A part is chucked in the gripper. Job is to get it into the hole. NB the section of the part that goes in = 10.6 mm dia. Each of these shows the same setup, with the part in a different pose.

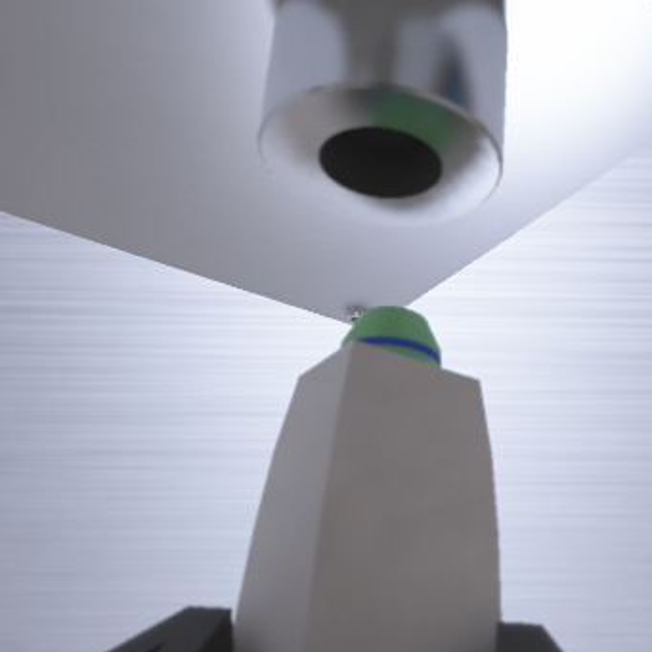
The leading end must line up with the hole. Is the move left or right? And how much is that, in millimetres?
left, 2.8 mm
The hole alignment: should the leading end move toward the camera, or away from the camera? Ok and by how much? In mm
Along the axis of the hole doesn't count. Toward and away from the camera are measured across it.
toward, 13.1 mm
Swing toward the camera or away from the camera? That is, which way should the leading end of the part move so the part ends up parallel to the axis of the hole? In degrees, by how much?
0°
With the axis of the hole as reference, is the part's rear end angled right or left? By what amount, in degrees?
0°
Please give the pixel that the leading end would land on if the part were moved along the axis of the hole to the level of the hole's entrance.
[401, 236]
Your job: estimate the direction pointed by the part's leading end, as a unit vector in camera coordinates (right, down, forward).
[0.05, -0.94, 0.34]
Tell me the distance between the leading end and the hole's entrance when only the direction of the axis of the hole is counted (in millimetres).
10.2 mm

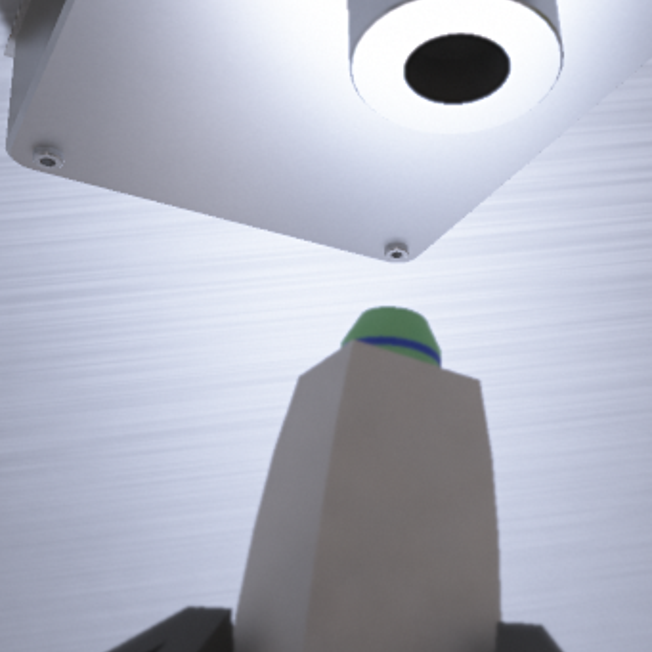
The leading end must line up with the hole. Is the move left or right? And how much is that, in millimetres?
right, 8.6 mm
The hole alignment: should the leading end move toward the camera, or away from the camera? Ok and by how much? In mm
toward, 5.0 mm
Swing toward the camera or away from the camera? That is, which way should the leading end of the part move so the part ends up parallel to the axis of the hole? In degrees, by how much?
0°
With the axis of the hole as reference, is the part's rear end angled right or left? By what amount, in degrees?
left, 7°
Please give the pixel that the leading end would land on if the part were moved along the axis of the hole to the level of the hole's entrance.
[382, 103]
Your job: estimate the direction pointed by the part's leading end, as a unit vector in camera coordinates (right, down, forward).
[0.05, -0.94, 0.34]
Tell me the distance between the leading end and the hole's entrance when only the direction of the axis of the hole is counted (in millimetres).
27.6 mm

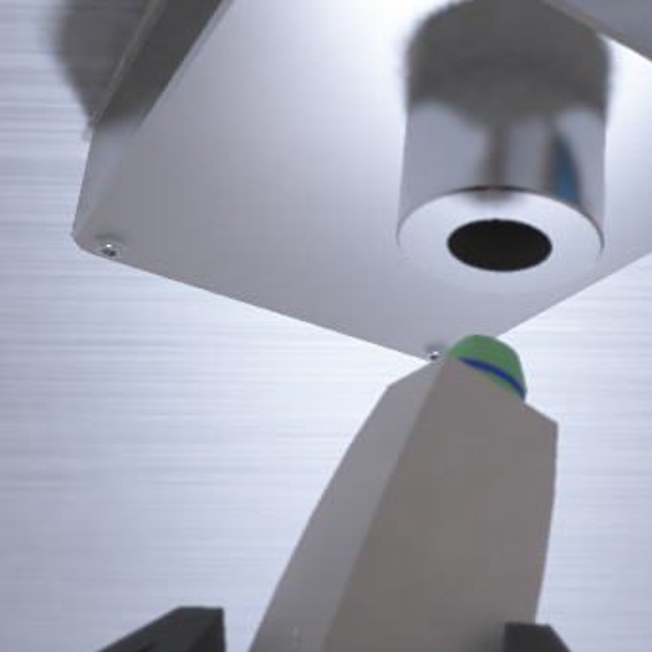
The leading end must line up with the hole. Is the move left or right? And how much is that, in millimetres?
right, 0.6 mm
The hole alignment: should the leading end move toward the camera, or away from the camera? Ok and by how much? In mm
0.0 mm
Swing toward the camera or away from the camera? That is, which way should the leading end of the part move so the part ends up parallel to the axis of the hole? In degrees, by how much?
toward, 8°
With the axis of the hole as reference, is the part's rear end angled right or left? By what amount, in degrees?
left, 13°
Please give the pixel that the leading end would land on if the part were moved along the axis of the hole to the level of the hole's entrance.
[494, 246]
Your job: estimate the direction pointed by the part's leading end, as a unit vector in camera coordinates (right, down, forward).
[0.28, -0.85, 0.45]
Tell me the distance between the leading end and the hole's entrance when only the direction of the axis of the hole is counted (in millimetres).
13.5 mm

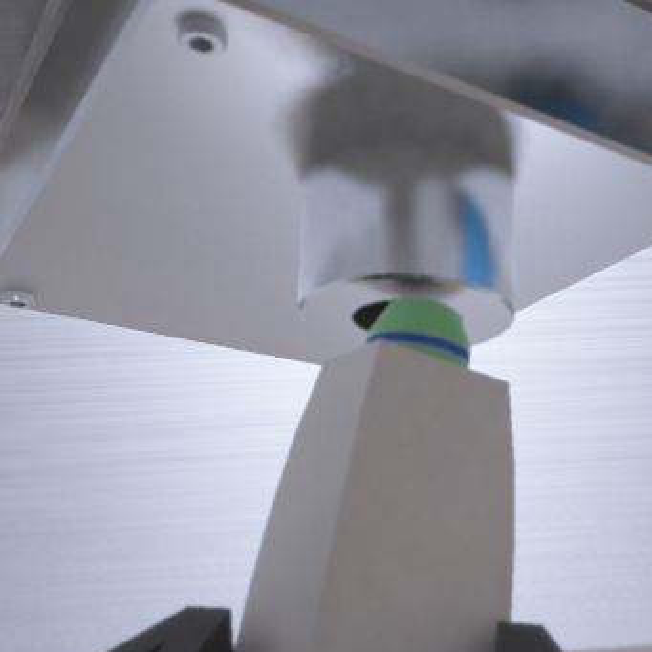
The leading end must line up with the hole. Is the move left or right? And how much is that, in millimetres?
left, 1.8 mm
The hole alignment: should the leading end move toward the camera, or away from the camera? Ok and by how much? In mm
away, 7.6 mm
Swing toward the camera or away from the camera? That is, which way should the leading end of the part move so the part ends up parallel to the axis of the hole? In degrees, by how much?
away, 1°
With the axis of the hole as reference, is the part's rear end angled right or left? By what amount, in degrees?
left, 8°
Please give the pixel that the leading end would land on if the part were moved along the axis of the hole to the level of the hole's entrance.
[424, 294]
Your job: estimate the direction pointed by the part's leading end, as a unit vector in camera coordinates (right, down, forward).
[0.14, -0.96, 0.24]
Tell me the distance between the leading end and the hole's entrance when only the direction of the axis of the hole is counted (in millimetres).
1.9 mm

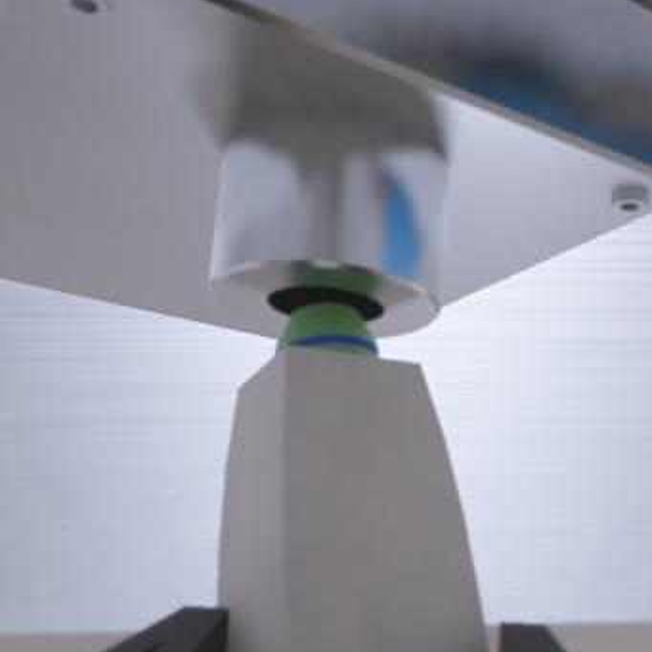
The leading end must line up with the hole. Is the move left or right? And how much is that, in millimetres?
right, 0.1 mm
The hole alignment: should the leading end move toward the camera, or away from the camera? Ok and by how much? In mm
toward, 1.5 mm
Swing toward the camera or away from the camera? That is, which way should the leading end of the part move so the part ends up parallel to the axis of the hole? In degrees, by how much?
toward, 7°
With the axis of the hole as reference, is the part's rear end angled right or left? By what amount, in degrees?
right, 8°
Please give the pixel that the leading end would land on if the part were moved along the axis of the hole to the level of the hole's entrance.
[324, 310]
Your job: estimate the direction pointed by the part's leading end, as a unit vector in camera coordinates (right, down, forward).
[-0.12, -0.95, 0.30]
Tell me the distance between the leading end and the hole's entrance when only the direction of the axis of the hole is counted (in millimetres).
0.8 mm

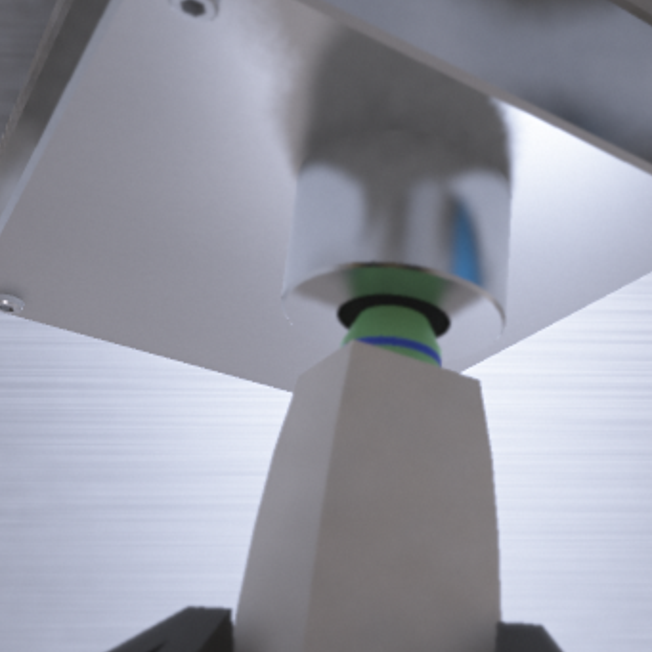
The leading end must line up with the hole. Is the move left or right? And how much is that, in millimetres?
0.0 mm
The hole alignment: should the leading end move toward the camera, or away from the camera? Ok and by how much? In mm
0.0 mm
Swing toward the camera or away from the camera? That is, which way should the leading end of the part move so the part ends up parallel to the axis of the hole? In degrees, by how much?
0°
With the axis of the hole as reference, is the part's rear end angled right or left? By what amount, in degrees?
0°
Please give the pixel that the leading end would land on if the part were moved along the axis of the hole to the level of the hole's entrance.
[393, 320]
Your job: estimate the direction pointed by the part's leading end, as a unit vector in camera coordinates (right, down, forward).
[0.05, -0.94, 0.34]
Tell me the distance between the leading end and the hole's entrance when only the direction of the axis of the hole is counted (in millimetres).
0.2 mm

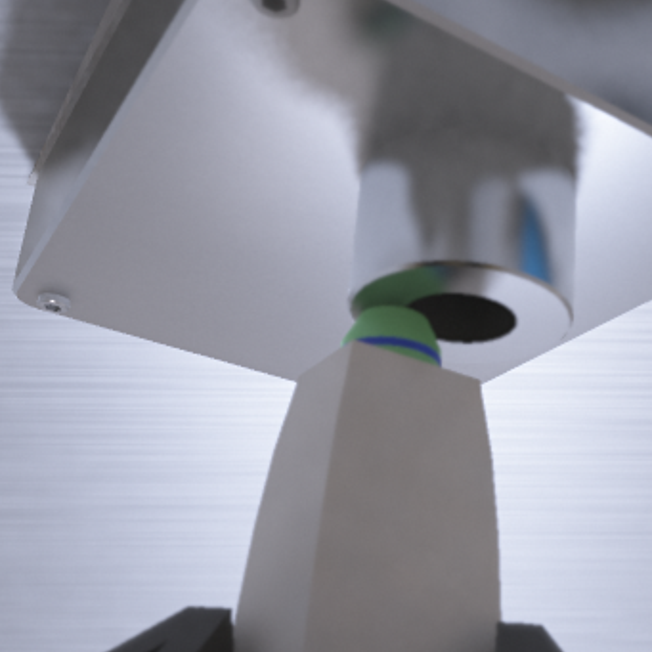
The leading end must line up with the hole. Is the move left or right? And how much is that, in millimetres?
right, 6.9 mm
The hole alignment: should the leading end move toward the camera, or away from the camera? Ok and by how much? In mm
toward, 1.5 mm
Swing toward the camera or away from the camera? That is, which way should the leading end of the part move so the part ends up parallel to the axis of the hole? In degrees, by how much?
0°
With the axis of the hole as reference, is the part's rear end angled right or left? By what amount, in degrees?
0°
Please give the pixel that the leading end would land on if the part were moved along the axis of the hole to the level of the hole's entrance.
[393, 320]
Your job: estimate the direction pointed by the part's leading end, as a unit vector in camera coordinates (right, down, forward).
[0.05, -0.94, 0.34]
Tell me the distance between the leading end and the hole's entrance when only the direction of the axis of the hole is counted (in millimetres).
0.2 mm

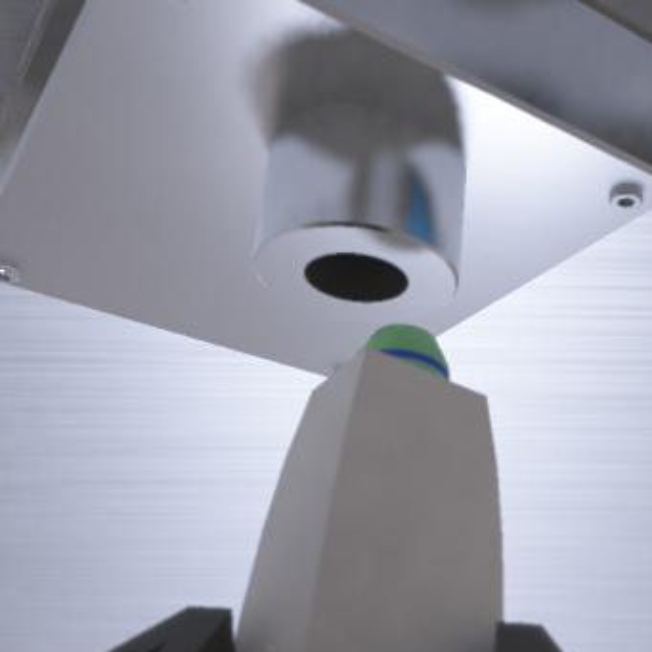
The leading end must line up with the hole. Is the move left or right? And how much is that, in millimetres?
left, 6.1 mm
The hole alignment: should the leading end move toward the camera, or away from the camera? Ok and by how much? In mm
away, 3.3 mm
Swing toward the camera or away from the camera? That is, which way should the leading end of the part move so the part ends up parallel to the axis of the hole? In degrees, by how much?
toward, 7°
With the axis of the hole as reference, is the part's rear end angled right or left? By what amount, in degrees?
left, 2°
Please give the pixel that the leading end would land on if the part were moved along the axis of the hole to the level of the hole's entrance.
[411, 270]
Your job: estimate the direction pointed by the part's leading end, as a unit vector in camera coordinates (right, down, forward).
[0.07, -0.88, 0.46]
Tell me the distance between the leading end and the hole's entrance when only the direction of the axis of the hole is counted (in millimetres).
8.8 mm
